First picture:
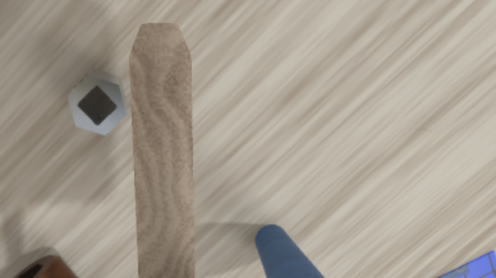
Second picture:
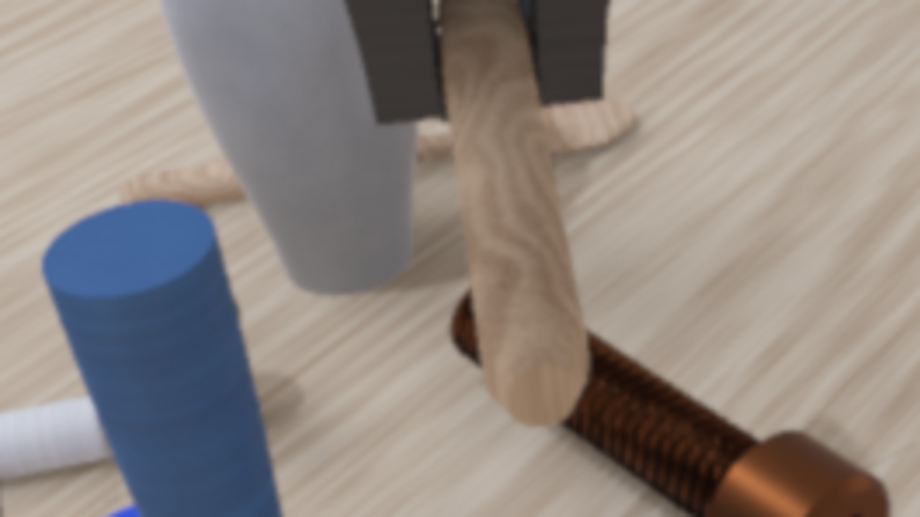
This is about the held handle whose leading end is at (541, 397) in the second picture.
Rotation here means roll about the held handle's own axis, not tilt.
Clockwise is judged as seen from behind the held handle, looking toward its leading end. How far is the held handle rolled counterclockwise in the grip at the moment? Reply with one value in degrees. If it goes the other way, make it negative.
1
